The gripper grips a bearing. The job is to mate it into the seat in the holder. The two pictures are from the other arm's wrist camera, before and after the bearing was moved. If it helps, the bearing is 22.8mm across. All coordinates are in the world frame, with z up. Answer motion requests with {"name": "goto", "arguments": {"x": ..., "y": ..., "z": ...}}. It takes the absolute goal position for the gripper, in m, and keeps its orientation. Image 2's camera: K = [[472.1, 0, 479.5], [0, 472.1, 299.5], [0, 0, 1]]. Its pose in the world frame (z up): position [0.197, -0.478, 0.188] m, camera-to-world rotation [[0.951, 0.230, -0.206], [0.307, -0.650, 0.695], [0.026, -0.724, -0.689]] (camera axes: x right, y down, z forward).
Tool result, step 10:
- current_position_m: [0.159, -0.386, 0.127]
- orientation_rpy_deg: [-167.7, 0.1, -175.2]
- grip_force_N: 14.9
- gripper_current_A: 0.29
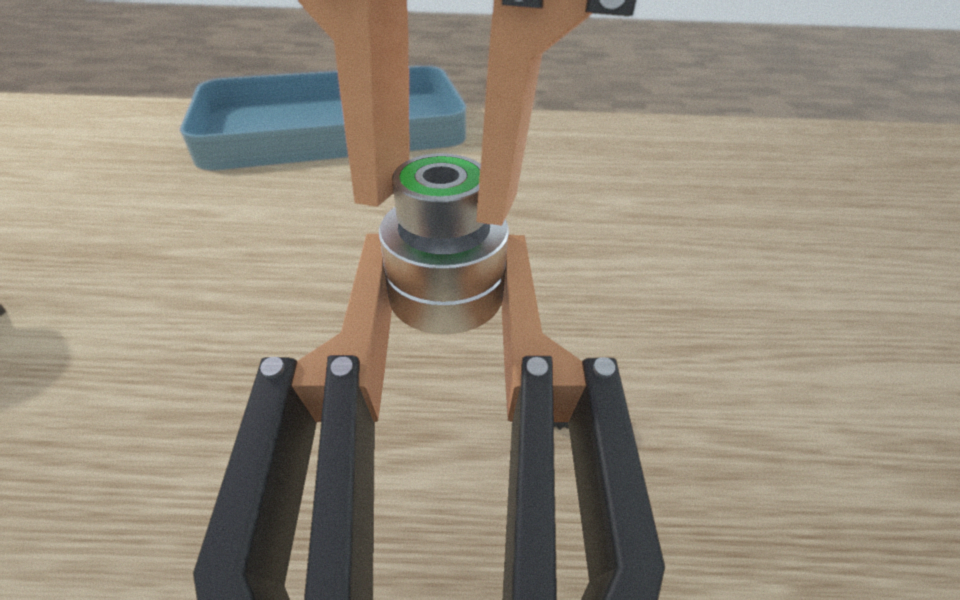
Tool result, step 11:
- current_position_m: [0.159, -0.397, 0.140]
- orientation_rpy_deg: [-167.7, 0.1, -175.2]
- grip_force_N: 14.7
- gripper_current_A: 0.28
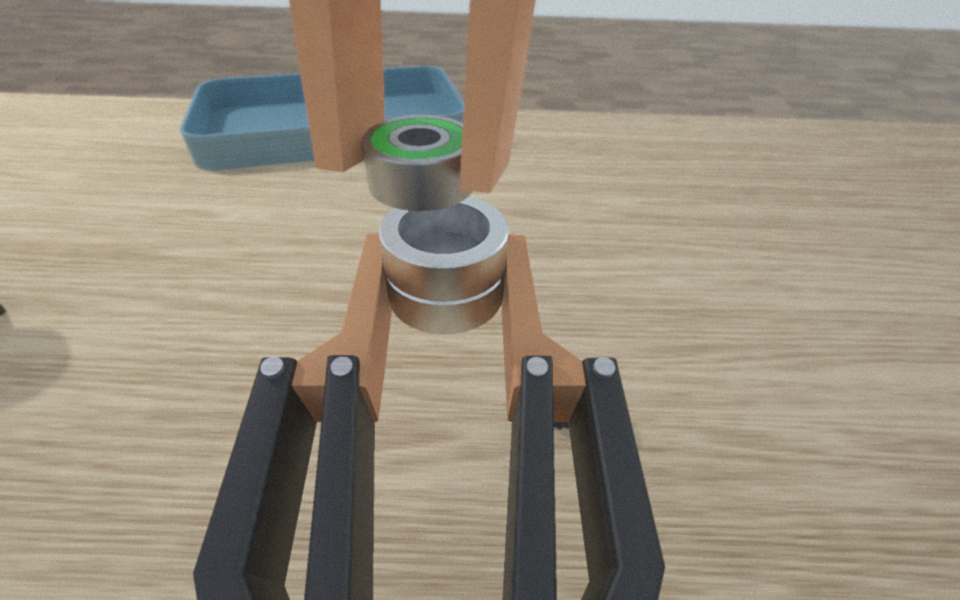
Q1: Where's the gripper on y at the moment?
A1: -0.397
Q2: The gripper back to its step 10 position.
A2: {"name": "goto", "arguments": {"x": 0.159, "y": -0.386, "z": 0.127}}
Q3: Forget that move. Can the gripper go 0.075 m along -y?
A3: {"name": "goto", "arguments": {"x": 0.159, "y": -0.472, "z": 0.140}}
